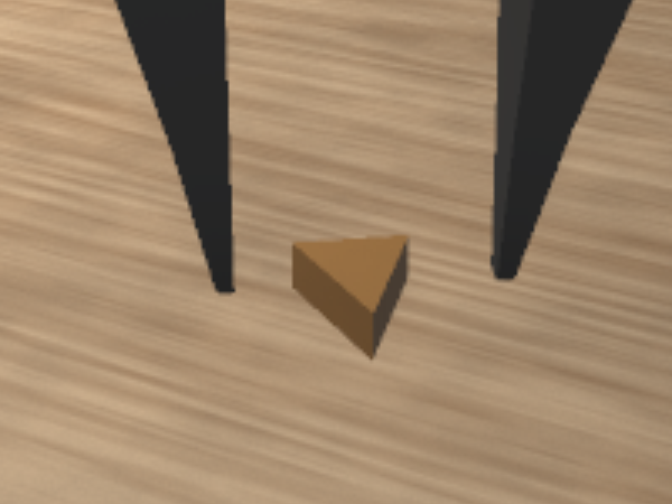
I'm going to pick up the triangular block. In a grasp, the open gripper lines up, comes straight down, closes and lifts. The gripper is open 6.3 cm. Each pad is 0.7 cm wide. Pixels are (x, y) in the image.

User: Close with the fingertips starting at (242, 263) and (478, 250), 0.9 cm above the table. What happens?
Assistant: It's held firmly, and lifts cleanly.
